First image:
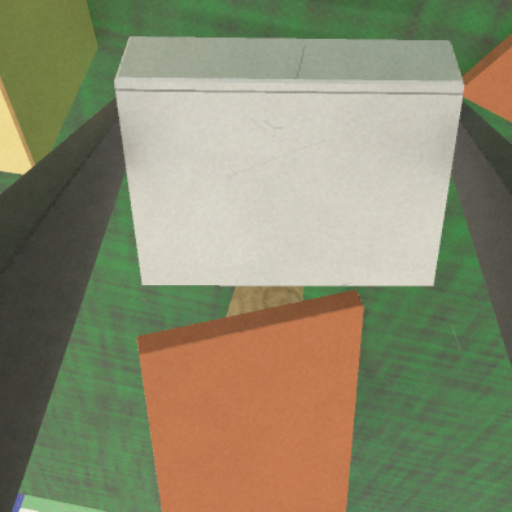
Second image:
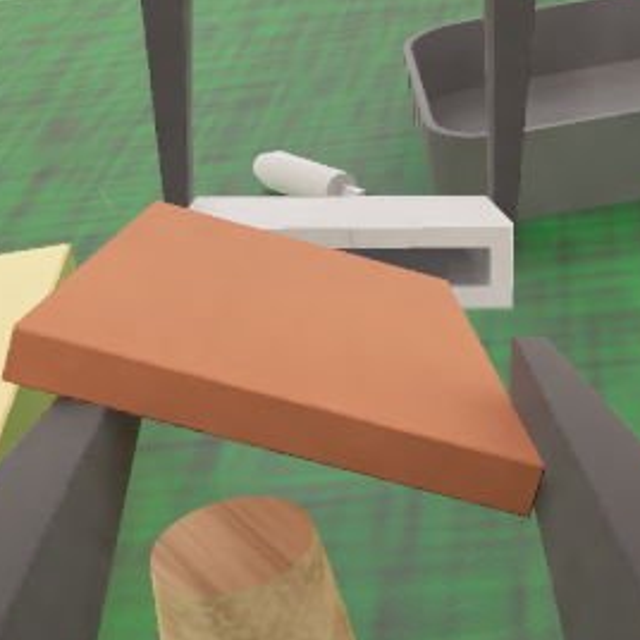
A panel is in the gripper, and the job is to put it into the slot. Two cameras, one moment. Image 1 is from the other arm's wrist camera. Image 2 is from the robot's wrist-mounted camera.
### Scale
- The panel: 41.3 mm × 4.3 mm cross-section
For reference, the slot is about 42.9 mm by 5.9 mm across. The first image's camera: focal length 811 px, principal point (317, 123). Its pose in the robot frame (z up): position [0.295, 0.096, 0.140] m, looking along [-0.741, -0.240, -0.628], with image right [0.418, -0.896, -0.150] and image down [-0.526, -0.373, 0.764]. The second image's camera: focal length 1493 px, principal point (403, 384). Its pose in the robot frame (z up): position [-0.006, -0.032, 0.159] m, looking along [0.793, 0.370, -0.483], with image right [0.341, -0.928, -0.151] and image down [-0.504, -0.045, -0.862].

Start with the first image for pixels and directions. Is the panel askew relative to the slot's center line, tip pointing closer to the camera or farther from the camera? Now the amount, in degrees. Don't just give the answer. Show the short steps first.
Tip at (252, 320)
50 mm back along its center line: (256, 478)
If it were straight, that would be at (257, 476)
The difference has a component of 1.8 px closer to the camera
At about 4.3 px/mm, that's 1.8 / 4.3 = 0.4 mm
Its back end leans asin(0.4 / 50) = 0° that way
So: 0 deg
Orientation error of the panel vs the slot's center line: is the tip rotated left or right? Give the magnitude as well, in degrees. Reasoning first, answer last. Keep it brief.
Tip at (252, 320)
50 mm back along its center line: (256, 478)
If it were straight, that would be at (257, 476)
The difference has a component of 0.3 px left
At about 4.63 px/mm, that's 0.3 / 4.63 = 0.1 mm
Its back end leans asin(0.1 / 50) = 0° that way
So: 0 deg
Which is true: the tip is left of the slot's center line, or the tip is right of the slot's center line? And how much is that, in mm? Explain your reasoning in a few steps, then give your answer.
Tip at (252, 320), slot at (288, 260)
Gap along the axis ≈ 11.4 mm
Pushed straight in, it lands at (251, 275)
Its miss has a component of 37.3 px left
Scale that way ≈ 5.72 px/mm
Offset = 37.3 / 5.72 = 6.5 mm
So: left, 6.5 mm
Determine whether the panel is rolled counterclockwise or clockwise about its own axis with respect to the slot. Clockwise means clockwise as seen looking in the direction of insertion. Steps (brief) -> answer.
Across its tip, its midline runs from (137, 344) to (359, 296)
Matched to the slot, that would run from (138, 319) to (366, 320)
So it's rolled about 16° clockwise
So: clockwise
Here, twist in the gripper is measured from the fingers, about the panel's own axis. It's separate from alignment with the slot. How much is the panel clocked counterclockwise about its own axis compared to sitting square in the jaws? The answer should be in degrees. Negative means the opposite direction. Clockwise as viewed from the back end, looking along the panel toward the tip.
-16
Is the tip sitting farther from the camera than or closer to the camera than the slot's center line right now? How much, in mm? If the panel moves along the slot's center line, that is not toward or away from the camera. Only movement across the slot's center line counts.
closer, 3.4 mm
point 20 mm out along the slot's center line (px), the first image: (288, 336)
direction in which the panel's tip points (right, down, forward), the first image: [0.03, -0.82, -0.57]
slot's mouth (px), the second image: (344, 268)
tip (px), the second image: (299, 255)
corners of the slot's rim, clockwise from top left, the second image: (196, 249), (490, 246), (490, 287), (198, 290)
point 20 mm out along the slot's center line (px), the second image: (346, 290)
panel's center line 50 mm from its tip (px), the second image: (291, 318)
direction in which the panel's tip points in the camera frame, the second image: [-0.05, -0.22, 0.98]
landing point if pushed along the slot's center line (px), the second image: (300, 244)
